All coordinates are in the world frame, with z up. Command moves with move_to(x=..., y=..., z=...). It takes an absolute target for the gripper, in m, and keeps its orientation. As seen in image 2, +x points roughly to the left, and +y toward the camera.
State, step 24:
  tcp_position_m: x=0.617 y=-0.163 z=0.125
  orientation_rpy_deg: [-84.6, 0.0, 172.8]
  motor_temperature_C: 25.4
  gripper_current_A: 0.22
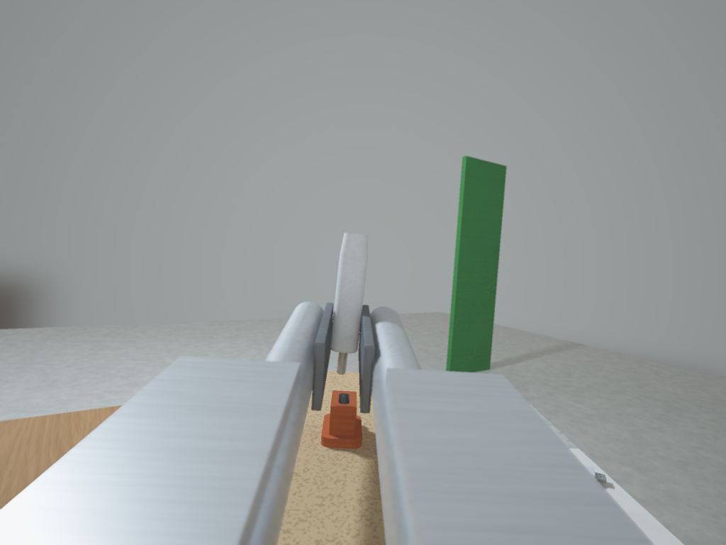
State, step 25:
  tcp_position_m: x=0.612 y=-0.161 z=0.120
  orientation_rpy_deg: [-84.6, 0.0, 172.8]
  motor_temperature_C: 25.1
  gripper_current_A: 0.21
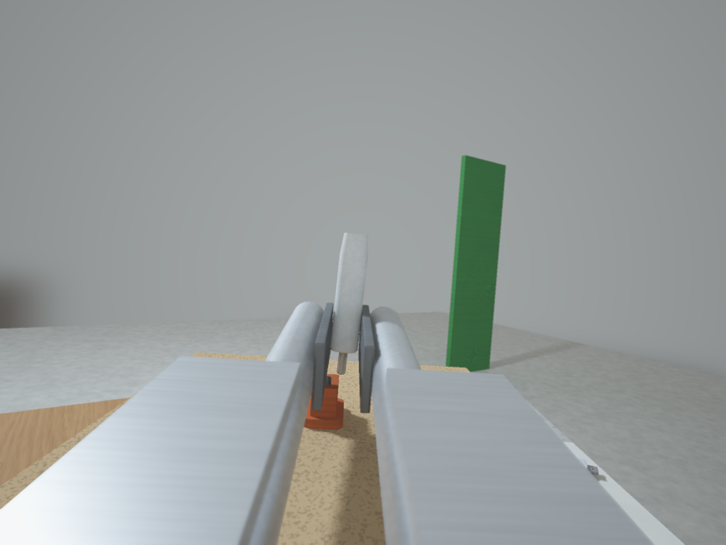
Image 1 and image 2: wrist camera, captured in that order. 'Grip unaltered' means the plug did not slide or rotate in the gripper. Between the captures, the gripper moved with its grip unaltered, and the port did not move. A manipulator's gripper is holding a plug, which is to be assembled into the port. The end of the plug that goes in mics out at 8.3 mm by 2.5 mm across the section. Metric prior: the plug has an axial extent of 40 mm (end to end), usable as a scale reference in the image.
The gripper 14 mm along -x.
move_to(x=0.598, y=-0.161, z=0.120)

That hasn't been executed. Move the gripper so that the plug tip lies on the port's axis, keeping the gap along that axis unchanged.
move_to(x=0.616, y=-0.162, z=0.120)

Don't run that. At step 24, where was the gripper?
x=0.617 y=-0.163 z=0.125
